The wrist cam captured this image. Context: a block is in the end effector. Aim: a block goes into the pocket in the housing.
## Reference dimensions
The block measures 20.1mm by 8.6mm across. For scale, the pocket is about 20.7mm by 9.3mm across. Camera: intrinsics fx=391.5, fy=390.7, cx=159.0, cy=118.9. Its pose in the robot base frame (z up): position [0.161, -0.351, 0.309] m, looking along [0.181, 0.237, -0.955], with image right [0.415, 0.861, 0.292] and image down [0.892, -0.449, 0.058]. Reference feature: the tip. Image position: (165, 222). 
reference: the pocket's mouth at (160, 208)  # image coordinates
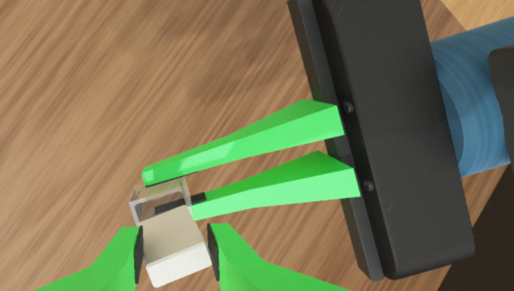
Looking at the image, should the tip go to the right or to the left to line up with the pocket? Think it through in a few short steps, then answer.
Tip at (165, 222), pocket at (160, 208)
Gap along the axis ≈ 10.0 mm
Pushed straight in, it lands at (165, 213)
Its miss has a component of 4.6 px to the right
Scale that way ≈ 2.44 px/mm
Offset = 4.6 / 2.44 = 1.9 mm
So: left

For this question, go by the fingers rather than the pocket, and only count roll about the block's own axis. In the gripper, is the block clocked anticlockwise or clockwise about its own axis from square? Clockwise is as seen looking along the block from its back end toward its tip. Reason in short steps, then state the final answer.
Across its tip, its midline runs from (142, 231) to (187, 213)
Square in the fingers, that would run from (141, 225) to (188, 220)
So it's rolled about 17° anticlockwise
So: anticlockwise

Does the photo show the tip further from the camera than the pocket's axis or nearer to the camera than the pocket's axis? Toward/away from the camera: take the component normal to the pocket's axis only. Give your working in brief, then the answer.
Tip at (165, 222), pocket at (160, 208)
Gap along the axis ≈ 10.0 mm
Pushed straight in, it lands at (165, 213)
Its miss has a component of 4.7 px further from the camera
Scale that way ≈ 2.33 px/mm
Offset = 4.7 / 2.33 = 2.0 mm
So: further

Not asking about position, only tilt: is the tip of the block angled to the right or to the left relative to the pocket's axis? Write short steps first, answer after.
Tip at (165, 222)
30 mm back along its center line: (179, 264)
If it were straight, that would be at (164, 260)
The difference has a component of 15.4 px to the right
At about 3.23 px/mm, that's 15.4 / 3.23 = 4.8 mm
Its back end leans asin(4.8 / 30) = 9° that way, so its tip points to the left
So: left

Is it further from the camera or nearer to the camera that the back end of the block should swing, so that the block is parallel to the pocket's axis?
nearer

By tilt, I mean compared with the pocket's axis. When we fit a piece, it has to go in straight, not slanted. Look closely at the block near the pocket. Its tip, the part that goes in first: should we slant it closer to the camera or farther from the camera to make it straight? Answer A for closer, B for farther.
B

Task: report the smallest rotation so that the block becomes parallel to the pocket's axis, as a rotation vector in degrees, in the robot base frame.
[7, -6, -1]

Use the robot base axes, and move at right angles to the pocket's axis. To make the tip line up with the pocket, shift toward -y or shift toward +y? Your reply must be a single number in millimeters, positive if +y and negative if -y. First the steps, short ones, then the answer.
Move to the right ≈ -1.9 mm, along [0.44, 0.84, 0.31]
Move further from the camera ≈ -2.0 mm, along [0.89, -0.44, -0.08]
y: -1.9 × 0.84 + -2.0 × -0.44 = -0.7 mm
So: -0.7

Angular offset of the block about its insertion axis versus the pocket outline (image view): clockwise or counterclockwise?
counterclockwise

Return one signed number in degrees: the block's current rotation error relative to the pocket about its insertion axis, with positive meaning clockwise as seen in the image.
-2

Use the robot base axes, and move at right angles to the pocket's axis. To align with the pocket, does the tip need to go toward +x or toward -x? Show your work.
Move to the right ≈ -1.9 mm, along [0.44, 0.84, 0.31]
Move further from the camera ≈ -2.0 mm, along [0.89, -0.44, -0.08]
x: -1.9 × 0.44 + -2.0 × 0.89 = -2.6 mm
So: -x

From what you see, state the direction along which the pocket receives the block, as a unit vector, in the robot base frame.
[0.07, 0.31, -0.95]
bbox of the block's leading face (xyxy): [139, 205, 190, 239]
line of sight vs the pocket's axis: 20°
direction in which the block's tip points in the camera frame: [-0.14, -0.17, 0.98]
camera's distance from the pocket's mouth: 16.5 cm
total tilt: 9°
